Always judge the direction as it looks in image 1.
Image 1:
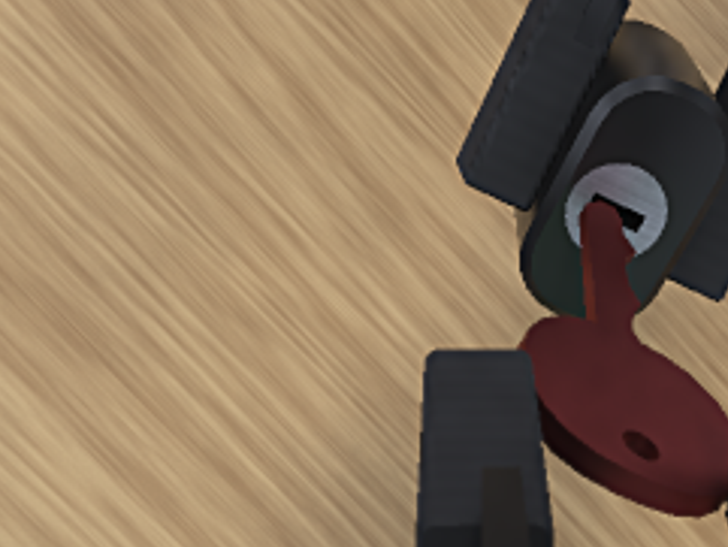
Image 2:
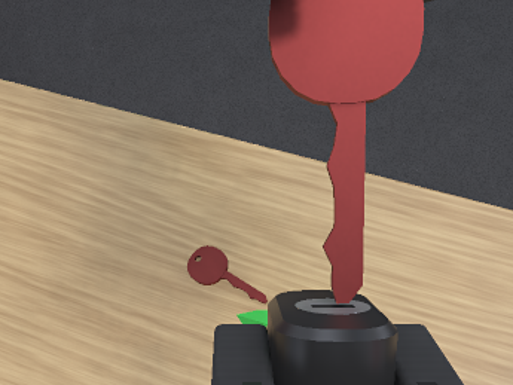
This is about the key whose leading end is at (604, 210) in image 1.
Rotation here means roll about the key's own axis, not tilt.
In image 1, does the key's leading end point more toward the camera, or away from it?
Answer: away
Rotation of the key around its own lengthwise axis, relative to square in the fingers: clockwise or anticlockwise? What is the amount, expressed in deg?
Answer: clockwise, 27°
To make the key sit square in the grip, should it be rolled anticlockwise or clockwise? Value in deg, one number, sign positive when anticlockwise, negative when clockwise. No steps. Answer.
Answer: 27
